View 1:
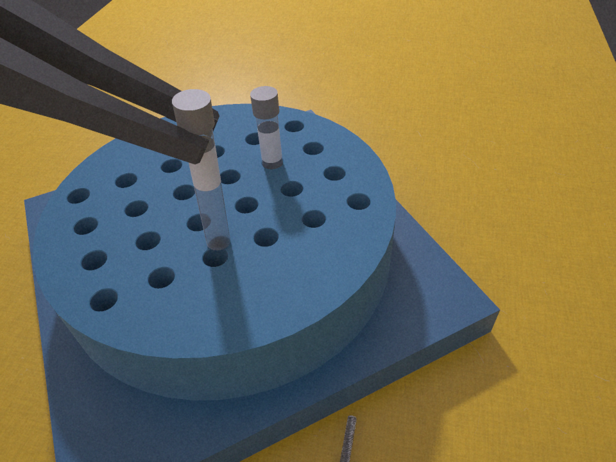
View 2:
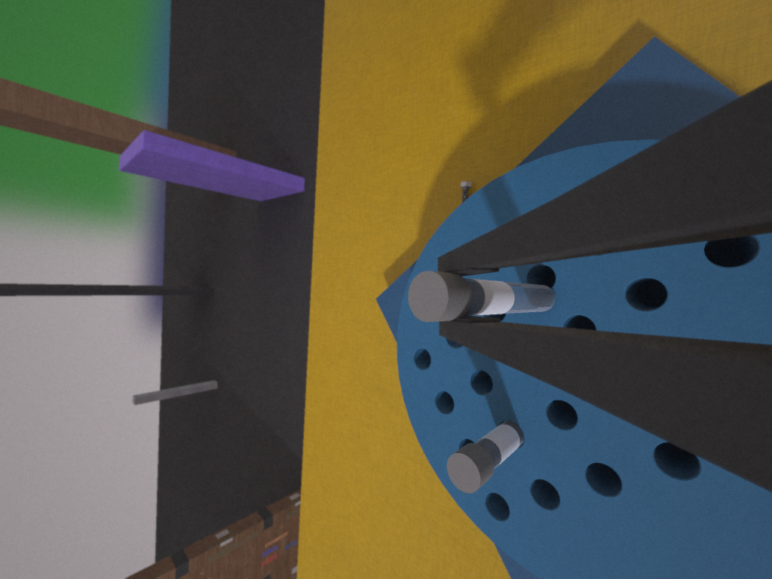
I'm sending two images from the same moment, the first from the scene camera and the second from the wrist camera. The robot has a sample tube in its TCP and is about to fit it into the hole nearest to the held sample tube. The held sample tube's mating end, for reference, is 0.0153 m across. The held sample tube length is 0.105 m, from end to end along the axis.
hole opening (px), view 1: [215, 256]
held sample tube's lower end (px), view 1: [218, 242]
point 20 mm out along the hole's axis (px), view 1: [209, 234]
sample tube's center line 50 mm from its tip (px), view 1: [207, 184]
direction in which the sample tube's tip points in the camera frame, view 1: [-0.01, 0.67, 0.74]
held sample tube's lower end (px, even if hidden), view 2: [542, 298]
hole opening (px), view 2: [540, 278]
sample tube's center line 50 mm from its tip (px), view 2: [500, 297]
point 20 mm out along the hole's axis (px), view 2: [528, 277]
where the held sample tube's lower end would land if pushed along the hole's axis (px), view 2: [542, 298]
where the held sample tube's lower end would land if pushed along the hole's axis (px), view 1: [218, 242]
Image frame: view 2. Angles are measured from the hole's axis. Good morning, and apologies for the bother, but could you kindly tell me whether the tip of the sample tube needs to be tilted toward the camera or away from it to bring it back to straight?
Away
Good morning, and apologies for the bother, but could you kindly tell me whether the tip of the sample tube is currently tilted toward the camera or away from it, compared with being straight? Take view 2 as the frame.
Toward
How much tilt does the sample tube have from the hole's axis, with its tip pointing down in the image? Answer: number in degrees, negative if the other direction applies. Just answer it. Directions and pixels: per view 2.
1
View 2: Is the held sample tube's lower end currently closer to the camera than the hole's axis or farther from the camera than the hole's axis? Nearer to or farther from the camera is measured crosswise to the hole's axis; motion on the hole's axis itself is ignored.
closer
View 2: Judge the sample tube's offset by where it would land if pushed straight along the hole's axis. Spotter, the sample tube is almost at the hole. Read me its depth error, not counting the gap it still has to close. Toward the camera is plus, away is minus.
+1.4 mm
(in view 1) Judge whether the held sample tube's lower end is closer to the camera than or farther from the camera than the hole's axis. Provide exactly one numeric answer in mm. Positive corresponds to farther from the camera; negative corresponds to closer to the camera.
10.8
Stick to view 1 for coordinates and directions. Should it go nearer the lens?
Yes
